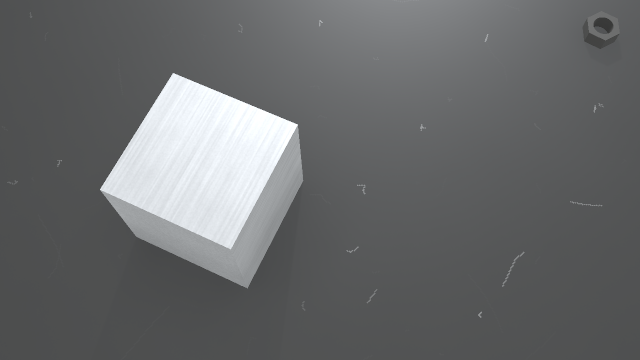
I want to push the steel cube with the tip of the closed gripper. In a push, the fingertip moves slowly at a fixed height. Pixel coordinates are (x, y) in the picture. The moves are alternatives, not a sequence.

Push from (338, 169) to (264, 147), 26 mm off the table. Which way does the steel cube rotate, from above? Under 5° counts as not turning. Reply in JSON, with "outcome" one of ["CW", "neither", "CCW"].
{"outcome": "CCW"}

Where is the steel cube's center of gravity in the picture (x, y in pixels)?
(211, 184)

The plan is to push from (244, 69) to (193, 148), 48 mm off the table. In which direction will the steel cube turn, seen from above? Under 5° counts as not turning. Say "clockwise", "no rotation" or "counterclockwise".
counterclockwise
